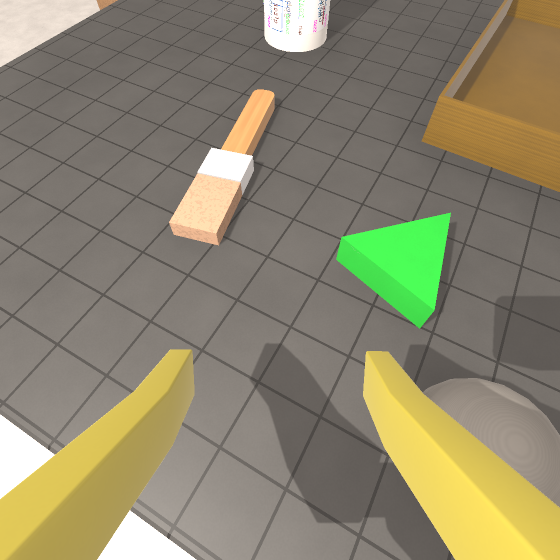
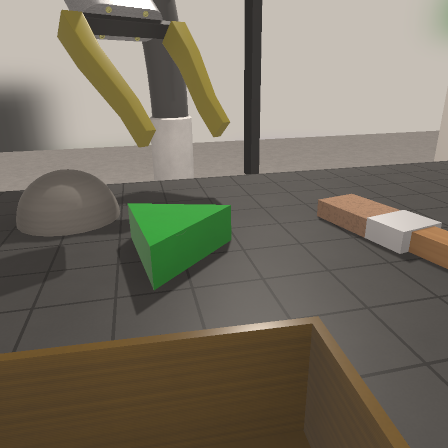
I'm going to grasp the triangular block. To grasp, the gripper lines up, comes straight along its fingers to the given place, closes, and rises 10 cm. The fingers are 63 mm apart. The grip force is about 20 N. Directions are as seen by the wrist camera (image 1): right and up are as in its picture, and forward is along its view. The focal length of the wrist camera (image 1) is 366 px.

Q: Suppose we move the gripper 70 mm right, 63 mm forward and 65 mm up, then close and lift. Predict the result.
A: The fingers miss it, and close on air.

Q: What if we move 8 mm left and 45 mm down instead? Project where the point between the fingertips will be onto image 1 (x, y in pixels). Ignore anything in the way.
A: (257, 495)

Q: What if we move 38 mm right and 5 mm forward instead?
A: (377, 369)

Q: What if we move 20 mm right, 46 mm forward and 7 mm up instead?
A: (318, 336)

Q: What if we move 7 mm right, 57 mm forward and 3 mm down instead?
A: (292, 351)

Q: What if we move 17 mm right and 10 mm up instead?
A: (324, 347)

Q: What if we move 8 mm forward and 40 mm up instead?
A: (279, 267)

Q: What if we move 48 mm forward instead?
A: (279, 349)

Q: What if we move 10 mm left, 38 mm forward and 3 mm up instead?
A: (258, 345)
